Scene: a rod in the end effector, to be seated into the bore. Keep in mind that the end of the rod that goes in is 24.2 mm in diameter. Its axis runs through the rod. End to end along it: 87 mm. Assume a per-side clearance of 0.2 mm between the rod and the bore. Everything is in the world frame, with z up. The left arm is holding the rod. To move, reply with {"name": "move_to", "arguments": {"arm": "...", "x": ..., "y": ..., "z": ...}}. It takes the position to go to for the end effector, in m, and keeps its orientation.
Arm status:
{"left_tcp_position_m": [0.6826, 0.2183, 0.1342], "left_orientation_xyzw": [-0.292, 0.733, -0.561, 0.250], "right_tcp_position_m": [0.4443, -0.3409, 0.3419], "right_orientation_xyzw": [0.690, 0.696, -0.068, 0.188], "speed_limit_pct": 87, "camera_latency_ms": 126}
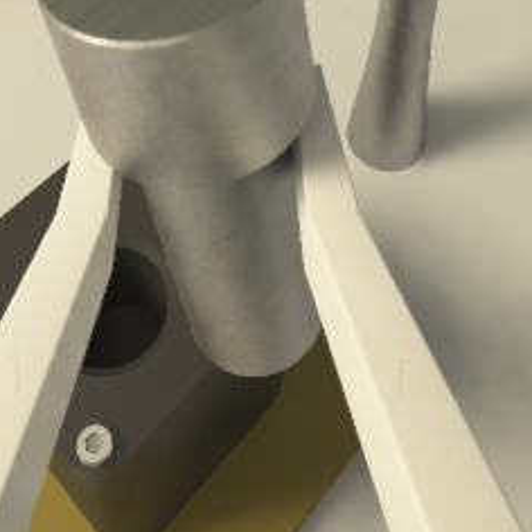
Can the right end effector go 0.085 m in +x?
{"name": "move_to", "arguments": {"arm": "right", "x": 0.5293, "y": -0.3409, "z": 0.3419}}
